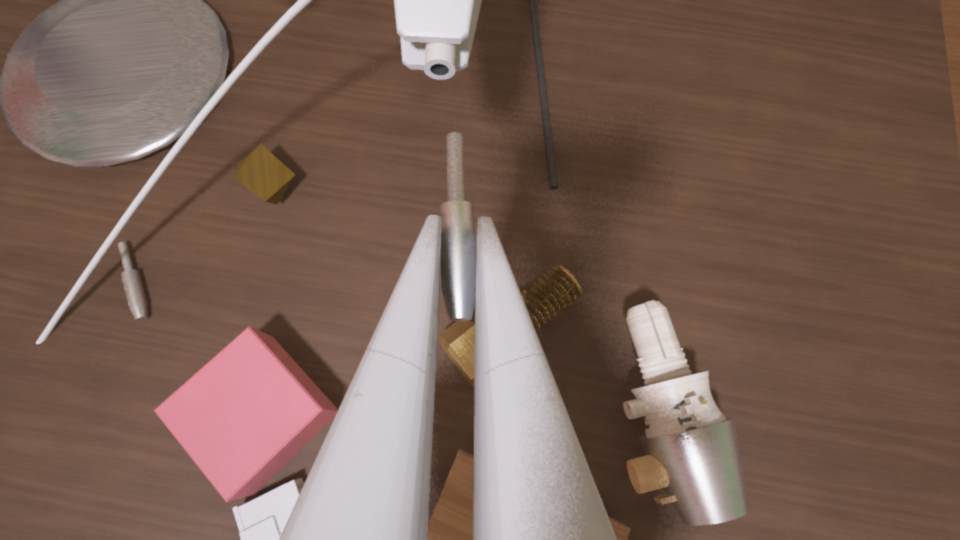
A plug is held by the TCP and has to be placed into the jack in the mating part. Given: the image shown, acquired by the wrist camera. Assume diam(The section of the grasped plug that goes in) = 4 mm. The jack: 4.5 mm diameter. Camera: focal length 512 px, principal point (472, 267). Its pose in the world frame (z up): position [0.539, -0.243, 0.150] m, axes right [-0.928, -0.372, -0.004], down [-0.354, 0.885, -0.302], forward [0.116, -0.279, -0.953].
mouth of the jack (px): (439, 69)
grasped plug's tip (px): (454, 134)
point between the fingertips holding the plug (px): (459, 235)
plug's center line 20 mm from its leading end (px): (456, 215)
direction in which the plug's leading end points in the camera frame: [-0.04, -0.97, 0.23]
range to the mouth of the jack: 13.1 cm
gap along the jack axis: 15.5 mm
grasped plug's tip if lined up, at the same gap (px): (436, 127)
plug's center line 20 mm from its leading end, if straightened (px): (450, 213)
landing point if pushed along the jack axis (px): (457, 77)
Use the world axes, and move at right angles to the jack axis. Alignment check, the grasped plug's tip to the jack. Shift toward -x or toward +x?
+x
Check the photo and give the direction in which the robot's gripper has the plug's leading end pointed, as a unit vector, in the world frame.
[0.40, -0.91, 0.07]
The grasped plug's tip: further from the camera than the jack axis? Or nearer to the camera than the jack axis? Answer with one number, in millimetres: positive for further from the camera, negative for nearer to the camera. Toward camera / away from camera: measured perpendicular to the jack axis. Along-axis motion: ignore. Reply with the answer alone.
2.6
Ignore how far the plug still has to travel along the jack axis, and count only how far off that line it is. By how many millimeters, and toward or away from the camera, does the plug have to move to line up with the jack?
2.6 mm toward the camera.
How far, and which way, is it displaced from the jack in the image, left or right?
4.4 mm right
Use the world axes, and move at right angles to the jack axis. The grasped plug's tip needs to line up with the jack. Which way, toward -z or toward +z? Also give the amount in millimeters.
+z, 2.9 mm
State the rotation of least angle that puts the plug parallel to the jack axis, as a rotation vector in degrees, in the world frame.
[2, 1, -4]
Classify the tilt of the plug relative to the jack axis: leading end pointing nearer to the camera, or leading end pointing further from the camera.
nearer
